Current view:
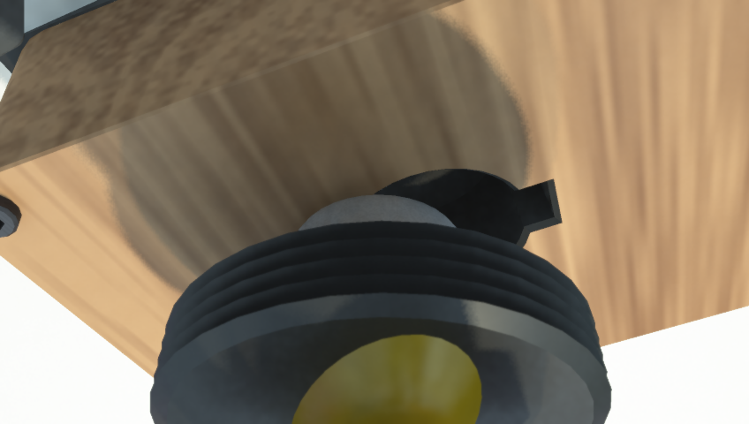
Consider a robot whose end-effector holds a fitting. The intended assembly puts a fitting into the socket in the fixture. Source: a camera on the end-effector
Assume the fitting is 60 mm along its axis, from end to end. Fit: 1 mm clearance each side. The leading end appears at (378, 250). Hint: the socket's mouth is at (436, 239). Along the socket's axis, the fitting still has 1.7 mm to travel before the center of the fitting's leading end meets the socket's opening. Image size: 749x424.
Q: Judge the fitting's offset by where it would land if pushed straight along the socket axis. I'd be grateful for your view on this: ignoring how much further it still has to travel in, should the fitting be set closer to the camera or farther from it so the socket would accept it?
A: farther
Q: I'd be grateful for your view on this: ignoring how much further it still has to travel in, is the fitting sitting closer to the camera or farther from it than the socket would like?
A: closer
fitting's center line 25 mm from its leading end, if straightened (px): (403, 404)
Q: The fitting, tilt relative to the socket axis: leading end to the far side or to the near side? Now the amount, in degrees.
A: near side, 1°
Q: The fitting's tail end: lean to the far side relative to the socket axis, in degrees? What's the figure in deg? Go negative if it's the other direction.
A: 1
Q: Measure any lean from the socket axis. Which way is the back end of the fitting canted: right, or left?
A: It's canted left.
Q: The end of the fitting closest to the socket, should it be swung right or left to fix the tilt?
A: It should be swung left.
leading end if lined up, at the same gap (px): (439, 248)
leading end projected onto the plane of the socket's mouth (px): (376, 242)
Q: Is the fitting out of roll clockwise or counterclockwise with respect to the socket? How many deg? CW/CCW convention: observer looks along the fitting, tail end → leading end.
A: clockwise, 28°
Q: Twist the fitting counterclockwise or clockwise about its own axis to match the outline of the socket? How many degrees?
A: counterclockwise, 28°
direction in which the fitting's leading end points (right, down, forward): [0.00, -0.75, 0.66]
